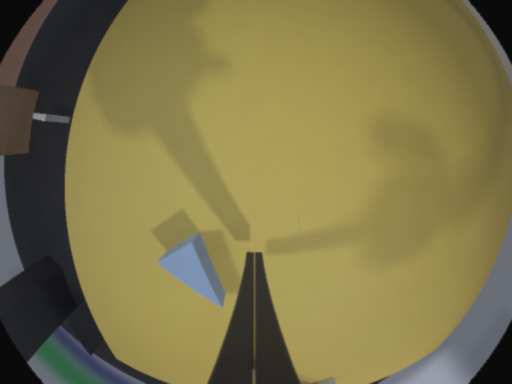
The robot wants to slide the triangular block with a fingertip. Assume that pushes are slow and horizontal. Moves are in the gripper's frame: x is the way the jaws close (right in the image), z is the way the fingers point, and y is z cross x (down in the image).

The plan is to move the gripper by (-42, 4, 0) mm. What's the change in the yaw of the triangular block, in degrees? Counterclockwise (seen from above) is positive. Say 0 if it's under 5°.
21

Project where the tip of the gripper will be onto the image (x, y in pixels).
(189, 261)

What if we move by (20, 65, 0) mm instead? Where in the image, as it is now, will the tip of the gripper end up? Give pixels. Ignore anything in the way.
(279, 322)

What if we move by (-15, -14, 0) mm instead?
(228, 237)

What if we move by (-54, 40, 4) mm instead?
(184, 294)
